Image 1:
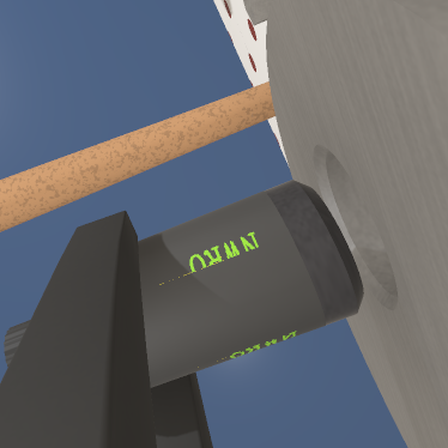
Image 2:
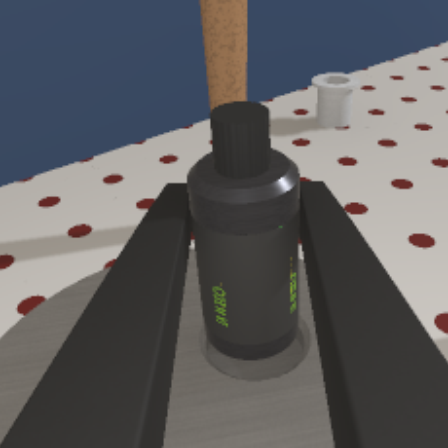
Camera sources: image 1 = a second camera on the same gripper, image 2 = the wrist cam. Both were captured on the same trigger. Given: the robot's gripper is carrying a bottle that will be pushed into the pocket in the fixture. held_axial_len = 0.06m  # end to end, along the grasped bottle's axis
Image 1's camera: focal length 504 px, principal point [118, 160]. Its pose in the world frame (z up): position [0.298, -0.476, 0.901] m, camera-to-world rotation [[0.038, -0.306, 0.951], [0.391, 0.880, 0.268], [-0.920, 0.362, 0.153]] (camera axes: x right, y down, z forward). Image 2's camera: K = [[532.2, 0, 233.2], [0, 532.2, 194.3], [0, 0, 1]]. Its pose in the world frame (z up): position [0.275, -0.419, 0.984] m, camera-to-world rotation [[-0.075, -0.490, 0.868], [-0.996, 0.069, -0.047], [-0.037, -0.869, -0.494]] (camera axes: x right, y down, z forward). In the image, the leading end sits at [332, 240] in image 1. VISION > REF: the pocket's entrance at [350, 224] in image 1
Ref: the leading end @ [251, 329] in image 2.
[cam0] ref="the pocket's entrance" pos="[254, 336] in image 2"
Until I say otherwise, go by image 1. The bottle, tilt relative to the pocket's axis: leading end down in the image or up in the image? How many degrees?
up, 2°
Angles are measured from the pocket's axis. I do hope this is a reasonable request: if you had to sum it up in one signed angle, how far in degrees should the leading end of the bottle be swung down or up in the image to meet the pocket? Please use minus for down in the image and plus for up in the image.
-2°
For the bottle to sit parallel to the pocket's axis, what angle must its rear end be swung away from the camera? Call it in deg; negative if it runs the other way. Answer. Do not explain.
0
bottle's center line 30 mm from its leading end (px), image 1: [168, 302]
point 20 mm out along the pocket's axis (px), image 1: [238, 263]
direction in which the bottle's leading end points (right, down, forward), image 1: [0.91, -0.39, -0.14]
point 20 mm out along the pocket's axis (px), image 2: [253, 275]
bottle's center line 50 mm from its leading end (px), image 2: [241, 155]
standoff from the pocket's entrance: 4 mm
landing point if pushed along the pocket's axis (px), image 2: [252, 340]
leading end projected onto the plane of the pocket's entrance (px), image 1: [355, 232]
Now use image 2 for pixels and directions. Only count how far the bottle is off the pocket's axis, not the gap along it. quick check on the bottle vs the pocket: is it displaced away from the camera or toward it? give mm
toward the camera, 2 mm
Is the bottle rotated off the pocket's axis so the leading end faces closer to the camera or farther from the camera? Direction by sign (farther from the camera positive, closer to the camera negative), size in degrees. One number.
1
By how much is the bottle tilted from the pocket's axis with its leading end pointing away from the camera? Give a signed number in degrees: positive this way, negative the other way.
1
